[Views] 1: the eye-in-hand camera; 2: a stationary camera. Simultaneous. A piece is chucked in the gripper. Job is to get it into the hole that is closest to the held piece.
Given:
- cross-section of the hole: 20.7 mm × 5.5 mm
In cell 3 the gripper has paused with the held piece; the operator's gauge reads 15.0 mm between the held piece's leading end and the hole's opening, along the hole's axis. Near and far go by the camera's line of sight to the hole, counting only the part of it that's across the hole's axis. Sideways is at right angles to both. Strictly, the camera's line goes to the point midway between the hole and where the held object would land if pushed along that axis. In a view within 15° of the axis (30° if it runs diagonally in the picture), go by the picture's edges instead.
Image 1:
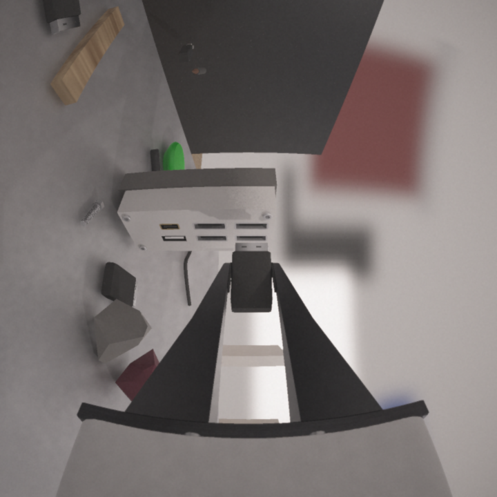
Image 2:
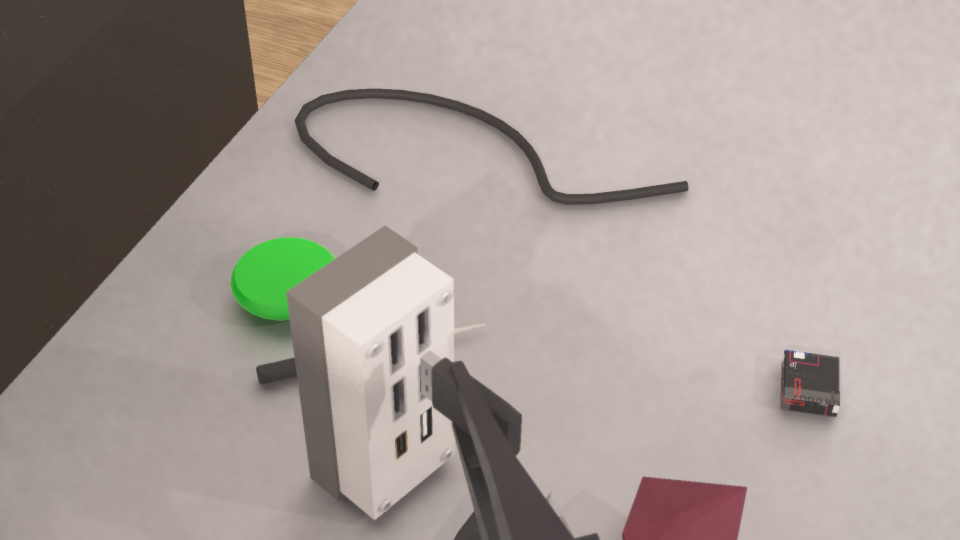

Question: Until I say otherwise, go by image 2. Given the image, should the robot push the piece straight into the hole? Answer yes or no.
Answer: Yes. It's lined up and straight, so guide it straight in.
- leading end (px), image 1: x=251, y=244
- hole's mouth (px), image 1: x=251, y=226
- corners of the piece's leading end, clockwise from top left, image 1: x=235, y=242, x=267, y=242, x=267, y=246, x=235, y=246
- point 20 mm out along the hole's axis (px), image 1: x=251, y=251
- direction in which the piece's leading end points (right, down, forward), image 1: [0.00, -0.83, 0.55]
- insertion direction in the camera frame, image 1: [0.00, -0.83, 0.55]
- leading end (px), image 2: x=425, y=371
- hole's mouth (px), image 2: x=396, y=350
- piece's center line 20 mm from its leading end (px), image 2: x=464, y=401
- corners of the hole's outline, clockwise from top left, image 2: x=389, y=335, x=400, y=327, x=402, y=365, x=392, y=373
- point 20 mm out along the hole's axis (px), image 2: x=434, y=379
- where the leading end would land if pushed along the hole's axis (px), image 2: x=396, y=350
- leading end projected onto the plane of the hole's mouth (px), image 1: x=251, y=226
